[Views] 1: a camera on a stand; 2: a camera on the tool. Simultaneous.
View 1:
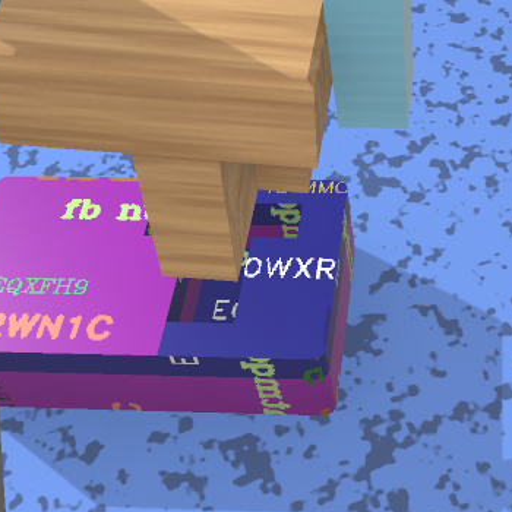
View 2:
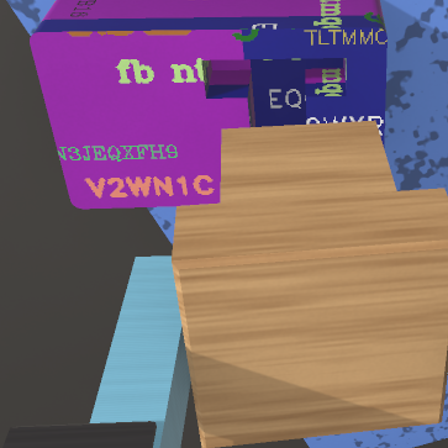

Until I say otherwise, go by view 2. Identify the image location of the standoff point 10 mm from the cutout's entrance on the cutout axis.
(276, 143)
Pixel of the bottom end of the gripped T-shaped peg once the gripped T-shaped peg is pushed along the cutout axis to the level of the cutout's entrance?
(301, 140)
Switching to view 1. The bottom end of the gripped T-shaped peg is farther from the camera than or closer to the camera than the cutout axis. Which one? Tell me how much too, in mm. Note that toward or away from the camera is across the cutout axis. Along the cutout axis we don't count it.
Closer, 7 mm
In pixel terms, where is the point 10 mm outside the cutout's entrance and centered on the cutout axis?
(204, 227)
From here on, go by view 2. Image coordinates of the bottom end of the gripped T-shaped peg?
(301, 185)
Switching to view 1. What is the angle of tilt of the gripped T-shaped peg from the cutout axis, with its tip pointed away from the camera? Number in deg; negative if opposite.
+1.6
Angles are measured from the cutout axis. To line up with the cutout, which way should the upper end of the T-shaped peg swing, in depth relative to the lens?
Away from the lens
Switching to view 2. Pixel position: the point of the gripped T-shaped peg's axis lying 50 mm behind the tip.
(322, 347)
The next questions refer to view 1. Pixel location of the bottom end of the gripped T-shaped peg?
(217, 214)
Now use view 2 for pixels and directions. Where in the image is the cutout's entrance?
(278, 121)
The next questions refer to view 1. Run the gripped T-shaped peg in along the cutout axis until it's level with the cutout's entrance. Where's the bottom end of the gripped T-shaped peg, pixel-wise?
(236, 280)
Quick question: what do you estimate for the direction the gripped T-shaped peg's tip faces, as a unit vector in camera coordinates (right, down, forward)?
[-0.05, 0.59, 0.80]
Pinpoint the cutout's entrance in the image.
(214, 259)
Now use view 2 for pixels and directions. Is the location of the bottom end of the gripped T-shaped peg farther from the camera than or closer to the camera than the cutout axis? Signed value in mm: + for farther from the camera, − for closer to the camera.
+5
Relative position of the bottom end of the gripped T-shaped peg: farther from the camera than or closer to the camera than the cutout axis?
Farther
